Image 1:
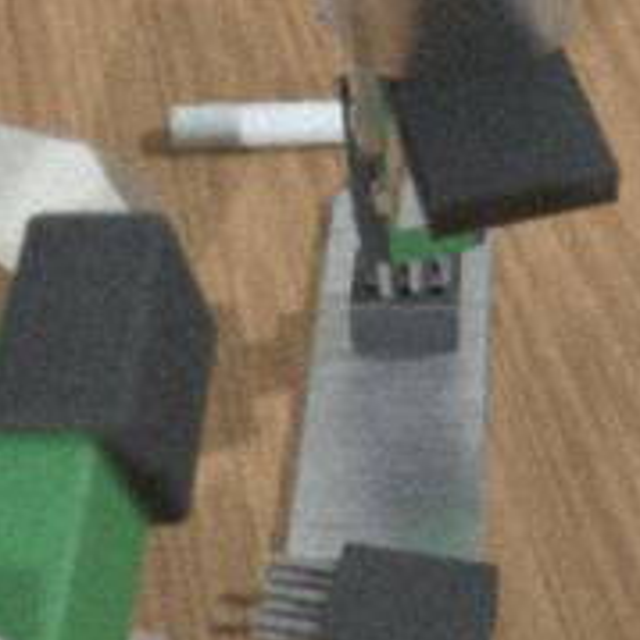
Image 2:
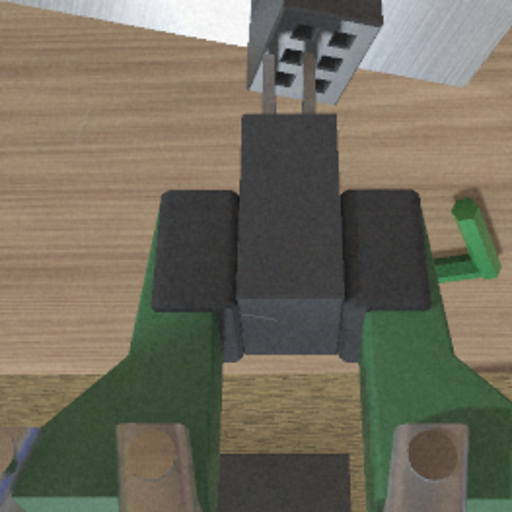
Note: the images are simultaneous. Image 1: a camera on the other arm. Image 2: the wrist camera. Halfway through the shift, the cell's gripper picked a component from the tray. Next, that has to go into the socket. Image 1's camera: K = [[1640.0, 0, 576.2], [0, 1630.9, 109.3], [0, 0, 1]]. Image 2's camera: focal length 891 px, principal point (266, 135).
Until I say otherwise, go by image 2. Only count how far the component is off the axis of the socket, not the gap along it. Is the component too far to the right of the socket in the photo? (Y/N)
N
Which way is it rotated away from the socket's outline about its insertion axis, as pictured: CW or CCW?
CCW
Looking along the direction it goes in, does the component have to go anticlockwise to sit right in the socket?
No
